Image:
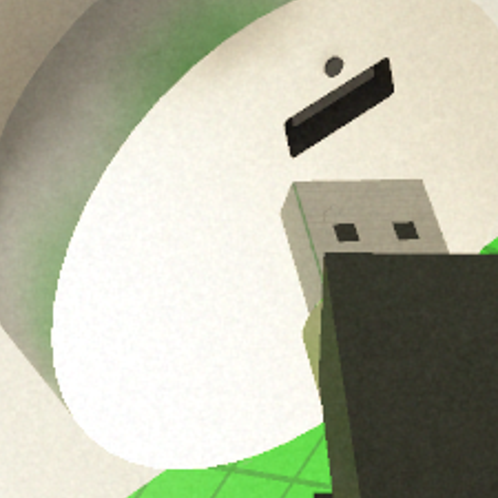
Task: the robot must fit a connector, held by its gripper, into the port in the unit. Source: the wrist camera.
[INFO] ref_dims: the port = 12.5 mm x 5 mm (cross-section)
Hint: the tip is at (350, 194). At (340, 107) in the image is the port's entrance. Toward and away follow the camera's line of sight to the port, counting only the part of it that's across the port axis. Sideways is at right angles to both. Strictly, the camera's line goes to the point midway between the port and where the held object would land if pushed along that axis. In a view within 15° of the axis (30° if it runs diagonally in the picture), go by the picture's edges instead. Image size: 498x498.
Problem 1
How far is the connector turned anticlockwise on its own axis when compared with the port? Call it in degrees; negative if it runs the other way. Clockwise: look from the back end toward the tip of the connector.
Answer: -20
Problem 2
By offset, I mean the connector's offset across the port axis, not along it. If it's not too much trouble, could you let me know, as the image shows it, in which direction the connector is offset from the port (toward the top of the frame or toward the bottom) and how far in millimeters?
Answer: Toward the bottom of the frame, 5 mm
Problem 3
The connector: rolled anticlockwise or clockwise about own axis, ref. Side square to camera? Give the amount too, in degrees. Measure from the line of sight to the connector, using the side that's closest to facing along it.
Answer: clockwise, 27°
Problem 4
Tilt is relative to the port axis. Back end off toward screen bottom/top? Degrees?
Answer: Toward screen bottom, 25°
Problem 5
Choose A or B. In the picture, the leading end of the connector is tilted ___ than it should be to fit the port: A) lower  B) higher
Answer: B
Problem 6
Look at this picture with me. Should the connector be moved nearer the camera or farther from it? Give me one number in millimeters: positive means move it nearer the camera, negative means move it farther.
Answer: -6 mm
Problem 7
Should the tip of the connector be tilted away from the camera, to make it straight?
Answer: No
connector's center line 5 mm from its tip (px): (366, 241)
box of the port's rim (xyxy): [282, 55, 394, 159]
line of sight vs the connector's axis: 55°
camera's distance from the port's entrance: 15.3 cm
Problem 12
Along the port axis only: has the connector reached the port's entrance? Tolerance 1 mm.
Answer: no
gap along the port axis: 12 mm
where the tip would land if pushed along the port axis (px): (269, 125)
